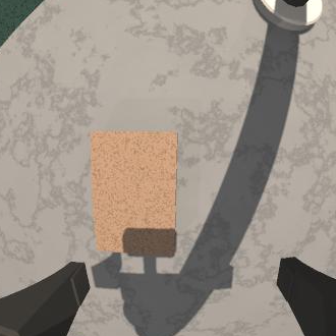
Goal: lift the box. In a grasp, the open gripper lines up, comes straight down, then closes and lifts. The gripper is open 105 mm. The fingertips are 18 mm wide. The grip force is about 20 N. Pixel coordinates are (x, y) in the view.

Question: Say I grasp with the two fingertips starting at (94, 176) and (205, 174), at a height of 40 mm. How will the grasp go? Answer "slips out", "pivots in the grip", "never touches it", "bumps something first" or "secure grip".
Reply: never touches it
